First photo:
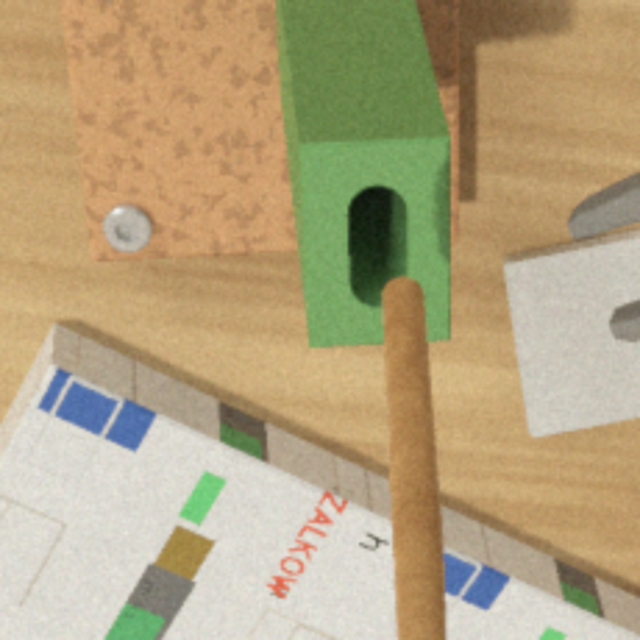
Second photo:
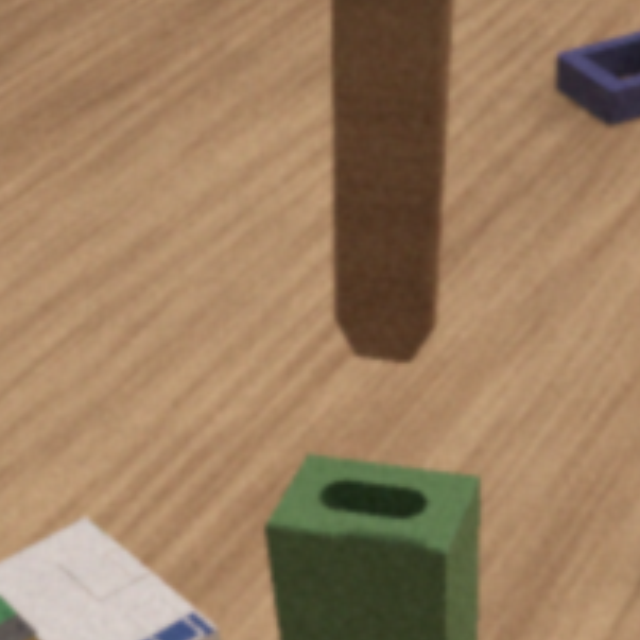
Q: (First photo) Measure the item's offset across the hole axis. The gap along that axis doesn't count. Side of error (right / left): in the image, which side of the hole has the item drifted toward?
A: Right

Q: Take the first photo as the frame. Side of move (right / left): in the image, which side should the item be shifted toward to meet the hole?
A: Left

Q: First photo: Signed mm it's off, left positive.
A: -1 mm

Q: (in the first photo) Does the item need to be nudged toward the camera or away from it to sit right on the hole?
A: Away from it

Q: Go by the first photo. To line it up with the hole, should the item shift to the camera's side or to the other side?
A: the other side

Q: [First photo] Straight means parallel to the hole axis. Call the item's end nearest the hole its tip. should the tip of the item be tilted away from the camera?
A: no

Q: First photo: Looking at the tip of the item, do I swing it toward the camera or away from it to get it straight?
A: Toward

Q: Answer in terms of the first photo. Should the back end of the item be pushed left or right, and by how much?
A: Right, 3°

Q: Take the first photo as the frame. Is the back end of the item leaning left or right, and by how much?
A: Left, 3°
